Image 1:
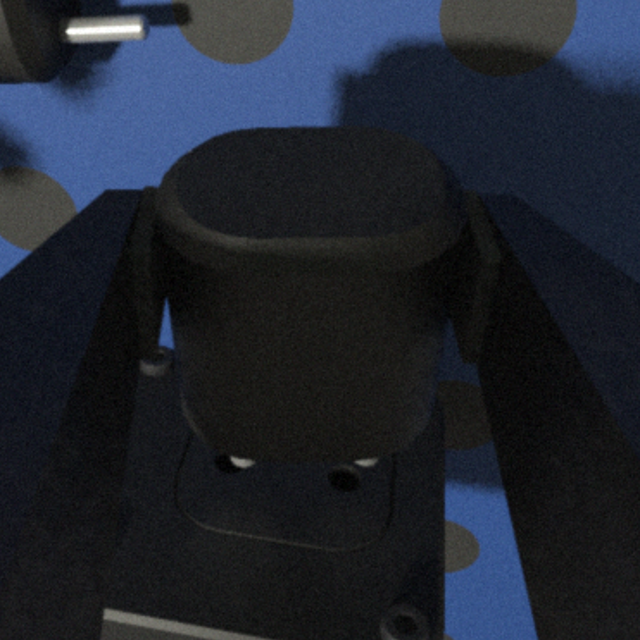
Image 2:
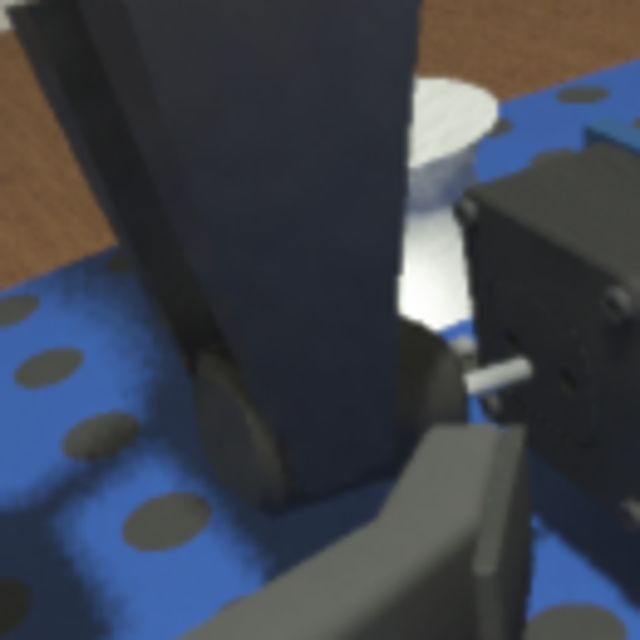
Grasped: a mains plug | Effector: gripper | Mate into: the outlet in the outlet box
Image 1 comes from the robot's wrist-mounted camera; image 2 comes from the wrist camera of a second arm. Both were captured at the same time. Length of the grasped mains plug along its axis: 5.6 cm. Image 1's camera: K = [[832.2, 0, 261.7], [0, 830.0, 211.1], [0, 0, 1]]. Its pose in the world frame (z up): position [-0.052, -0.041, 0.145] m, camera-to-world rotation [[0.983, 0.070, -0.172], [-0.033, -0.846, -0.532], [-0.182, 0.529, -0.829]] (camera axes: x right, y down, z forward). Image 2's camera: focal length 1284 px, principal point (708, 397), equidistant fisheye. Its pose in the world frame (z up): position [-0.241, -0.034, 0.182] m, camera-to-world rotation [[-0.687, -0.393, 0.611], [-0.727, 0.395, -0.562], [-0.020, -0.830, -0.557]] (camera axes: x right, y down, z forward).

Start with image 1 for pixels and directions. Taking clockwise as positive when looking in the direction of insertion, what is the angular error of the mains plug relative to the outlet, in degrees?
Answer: -10.2°

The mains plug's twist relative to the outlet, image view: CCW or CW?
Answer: CCW

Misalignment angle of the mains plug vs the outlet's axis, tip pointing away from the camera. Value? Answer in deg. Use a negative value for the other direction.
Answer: 7.9

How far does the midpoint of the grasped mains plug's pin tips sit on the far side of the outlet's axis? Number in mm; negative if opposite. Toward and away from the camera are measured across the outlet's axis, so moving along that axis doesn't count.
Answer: -3.1

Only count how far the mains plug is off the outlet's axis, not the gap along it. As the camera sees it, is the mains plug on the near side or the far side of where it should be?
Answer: the near side
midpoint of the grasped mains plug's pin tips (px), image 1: (304, 456)
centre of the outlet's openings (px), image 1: (287, 469)
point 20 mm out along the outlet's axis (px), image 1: (291, 380)
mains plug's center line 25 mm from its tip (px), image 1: (306, 352)
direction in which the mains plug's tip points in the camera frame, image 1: [0.02, 0.76, 0.65]
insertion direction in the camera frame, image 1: [-0.01, 0.84, 0.54]
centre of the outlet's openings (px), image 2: (539, 362)
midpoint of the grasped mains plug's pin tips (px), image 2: (498, 357)
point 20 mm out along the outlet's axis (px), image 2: (449, 402)
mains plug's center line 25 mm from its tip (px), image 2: (381, 391)
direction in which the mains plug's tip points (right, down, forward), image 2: [0.75, -0.26, 0.61]
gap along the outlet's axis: 7.0 mm
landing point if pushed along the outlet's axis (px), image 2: (528, 344)
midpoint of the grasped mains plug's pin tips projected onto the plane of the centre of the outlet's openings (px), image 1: (303, 485)

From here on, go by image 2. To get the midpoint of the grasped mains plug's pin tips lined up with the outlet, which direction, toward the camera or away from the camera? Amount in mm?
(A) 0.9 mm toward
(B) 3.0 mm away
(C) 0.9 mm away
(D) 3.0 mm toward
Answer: A

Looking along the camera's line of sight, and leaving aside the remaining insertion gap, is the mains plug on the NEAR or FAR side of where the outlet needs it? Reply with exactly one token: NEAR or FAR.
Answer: FAR
